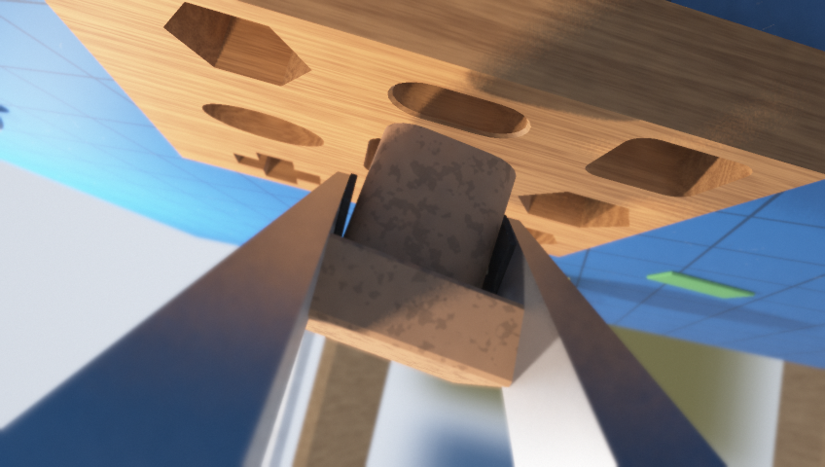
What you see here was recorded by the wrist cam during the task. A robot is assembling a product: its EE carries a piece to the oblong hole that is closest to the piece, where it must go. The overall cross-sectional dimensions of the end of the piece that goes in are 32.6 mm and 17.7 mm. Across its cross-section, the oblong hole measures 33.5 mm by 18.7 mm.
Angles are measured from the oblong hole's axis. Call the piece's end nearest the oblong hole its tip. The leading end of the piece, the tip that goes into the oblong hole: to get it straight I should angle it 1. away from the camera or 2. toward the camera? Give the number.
2
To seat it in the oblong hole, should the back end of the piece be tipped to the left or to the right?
right
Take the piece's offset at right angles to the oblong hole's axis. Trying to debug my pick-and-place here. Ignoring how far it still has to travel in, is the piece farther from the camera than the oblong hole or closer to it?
Closer
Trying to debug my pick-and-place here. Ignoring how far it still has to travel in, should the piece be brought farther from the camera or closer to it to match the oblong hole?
Farther
